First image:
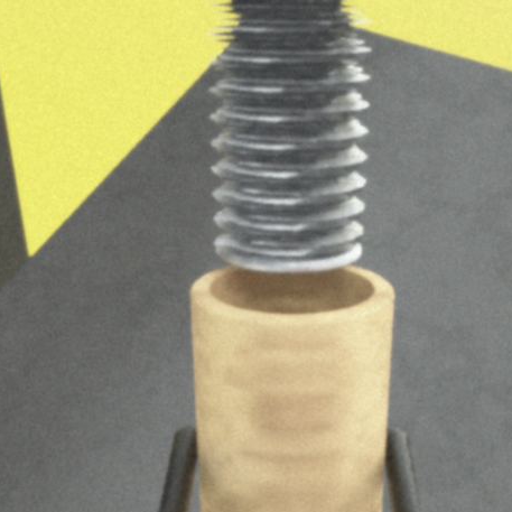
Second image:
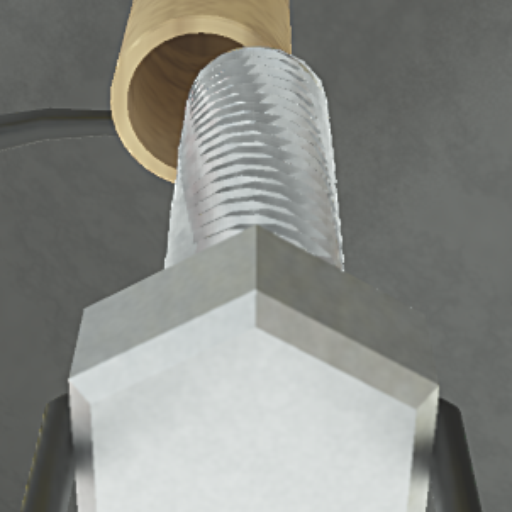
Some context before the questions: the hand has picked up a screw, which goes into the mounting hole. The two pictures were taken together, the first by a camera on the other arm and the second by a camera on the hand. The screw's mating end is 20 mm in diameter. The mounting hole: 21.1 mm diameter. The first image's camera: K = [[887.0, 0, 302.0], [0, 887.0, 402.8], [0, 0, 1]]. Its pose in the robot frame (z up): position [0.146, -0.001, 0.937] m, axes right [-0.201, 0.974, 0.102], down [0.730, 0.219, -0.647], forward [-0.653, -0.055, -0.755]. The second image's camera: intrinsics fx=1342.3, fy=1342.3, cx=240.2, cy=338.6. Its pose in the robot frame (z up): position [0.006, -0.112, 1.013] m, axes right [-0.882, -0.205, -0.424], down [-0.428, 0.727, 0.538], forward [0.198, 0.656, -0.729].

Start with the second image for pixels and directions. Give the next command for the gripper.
Shift the screw 7.6 mm to the left. Then guide it straight in.
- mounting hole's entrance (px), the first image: [292, 286]
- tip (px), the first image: [288, 254]
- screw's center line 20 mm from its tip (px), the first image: [289, 97]
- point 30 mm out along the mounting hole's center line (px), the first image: [293, 30]
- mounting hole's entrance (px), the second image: [202, 105]
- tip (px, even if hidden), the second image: [256, 111]
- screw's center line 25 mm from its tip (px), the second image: [255, 190]
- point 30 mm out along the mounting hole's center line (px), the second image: [192, 201]
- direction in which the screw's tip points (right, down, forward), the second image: [0.01, -0.53, 0.85]
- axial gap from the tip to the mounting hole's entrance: 2.1 mm
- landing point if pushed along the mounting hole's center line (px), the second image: [256, 105]
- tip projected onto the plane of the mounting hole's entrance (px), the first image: [288, 269]
